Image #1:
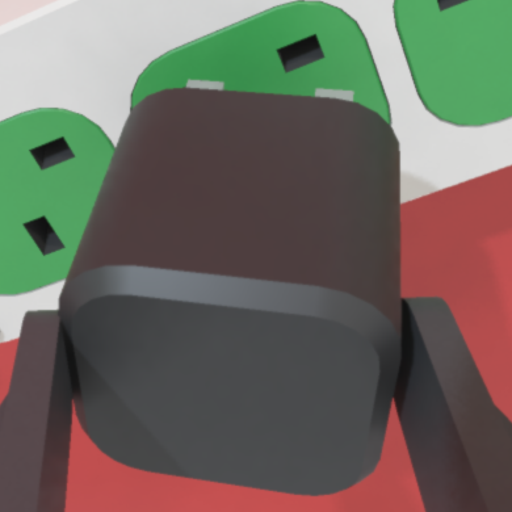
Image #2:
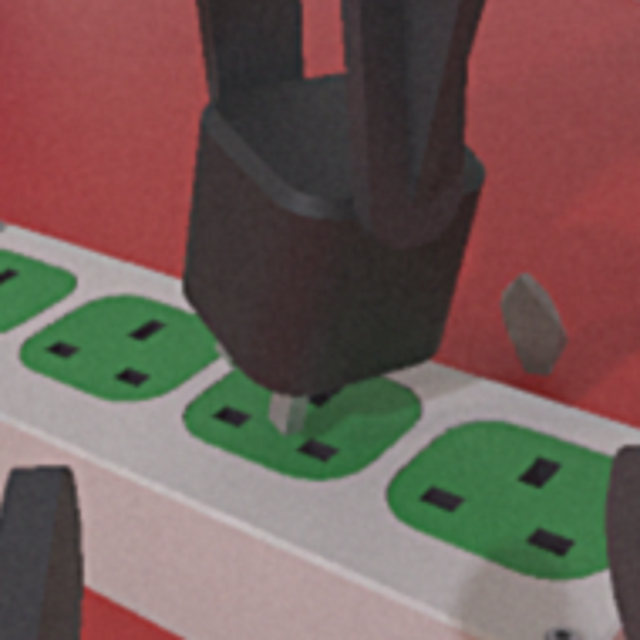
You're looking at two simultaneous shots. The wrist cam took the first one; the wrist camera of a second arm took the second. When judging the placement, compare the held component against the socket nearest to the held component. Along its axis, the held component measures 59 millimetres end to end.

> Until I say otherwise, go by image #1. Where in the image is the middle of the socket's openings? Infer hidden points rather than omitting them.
(261, 117)
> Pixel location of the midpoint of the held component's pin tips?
(267, 136)
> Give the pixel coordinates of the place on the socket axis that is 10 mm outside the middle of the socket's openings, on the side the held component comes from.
(267, 145)
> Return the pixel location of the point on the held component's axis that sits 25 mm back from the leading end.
(251, 230)
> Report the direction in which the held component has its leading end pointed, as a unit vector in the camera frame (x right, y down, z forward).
[0.21, -0.65, 0.73]
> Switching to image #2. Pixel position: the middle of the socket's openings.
(301, 410)
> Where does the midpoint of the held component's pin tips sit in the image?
(297, 379)
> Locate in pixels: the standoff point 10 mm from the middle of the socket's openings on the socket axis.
(299, 370)
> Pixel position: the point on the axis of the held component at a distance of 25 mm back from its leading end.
(315, 282)
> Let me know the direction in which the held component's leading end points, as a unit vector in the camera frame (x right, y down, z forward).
[-0.10, 0.79, 0.60]
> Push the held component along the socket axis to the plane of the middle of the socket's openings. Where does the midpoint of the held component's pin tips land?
(299, 410)
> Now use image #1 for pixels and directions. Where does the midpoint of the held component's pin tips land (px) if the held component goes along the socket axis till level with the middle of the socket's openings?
(263, 115)
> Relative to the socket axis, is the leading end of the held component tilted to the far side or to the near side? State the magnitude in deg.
3 degrees to the near side
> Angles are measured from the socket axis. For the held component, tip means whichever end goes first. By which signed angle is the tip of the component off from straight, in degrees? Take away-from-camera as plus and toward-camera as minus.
-3°
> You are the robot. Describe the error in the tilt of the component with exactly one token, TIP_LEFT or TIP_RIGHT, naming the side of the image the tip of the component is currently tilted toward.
TIP_RIGHT
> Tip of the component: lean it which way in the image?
Left
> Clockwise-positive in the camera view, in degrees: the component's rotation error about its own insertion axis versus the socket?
22°
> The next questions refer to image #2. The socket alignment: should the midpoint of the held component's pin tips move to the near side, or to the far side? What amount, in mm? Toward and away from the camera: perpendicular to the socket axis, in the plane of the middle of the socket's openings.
0.0 mm
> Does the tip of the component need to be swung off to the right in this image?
Yes.
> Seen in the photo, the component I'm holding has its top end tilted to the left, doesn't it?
No
